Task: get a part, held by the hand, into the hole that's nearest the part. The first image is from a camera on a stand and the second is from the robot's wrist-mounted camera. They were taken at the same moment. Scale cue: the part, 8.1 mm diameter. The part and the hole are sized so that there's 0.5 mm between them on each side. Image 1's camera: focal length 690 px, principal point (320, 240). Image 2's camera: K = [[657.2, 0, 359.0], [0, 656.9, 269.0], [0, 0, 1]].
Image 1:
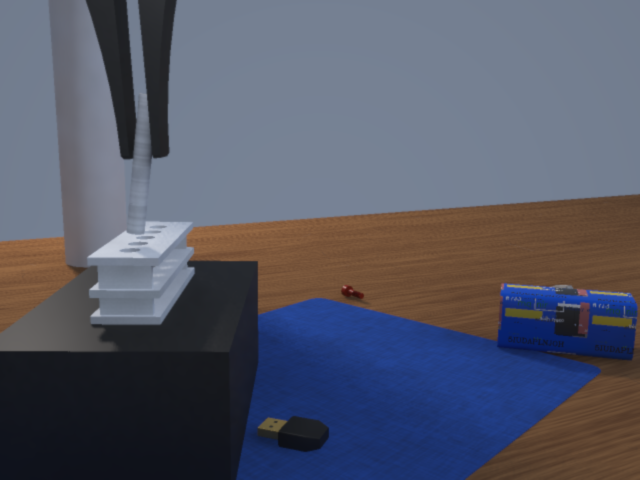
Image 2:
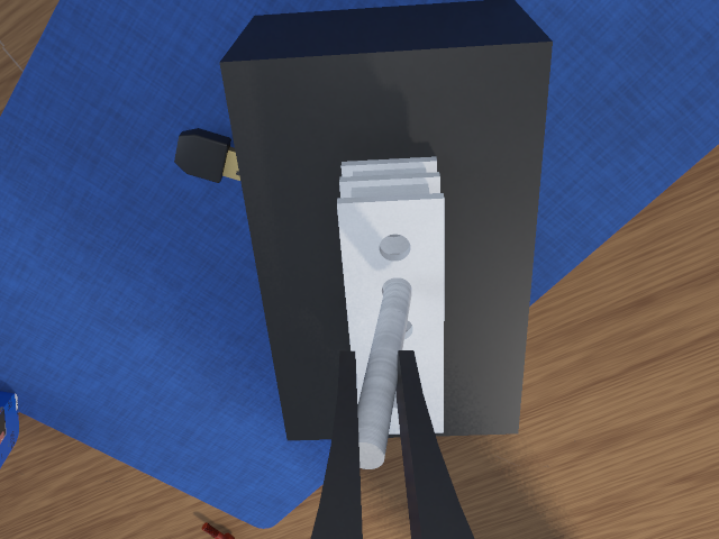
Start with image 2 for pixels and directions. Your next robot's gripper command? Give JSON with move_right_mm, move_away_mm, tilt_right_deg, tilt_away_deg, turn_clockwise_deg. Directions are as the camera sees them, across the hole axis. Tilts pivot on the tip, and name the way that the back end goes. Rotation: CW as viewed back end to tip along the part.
{"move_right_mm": -0.3, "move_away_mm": 2.8, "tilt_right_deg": 8, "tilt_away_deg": 1, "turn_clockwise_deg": 0}
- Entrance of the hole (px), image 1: (138, 243)
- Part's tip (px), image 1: (135, 232)
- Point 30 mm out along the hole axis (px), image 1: (135, 179)
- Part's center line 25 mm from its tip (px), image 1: (140, 178)
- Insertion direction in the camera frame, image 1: [-0.01, 0.98, 0.19]
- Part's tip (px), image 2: (397, 293)
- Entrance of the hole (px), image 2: (396, 290)
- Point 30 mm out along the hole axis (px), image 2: (399, 354)
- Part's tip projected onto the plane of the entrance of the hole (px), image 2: (397, 282)
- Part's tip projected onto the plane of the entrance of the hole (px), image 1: (135, 244)
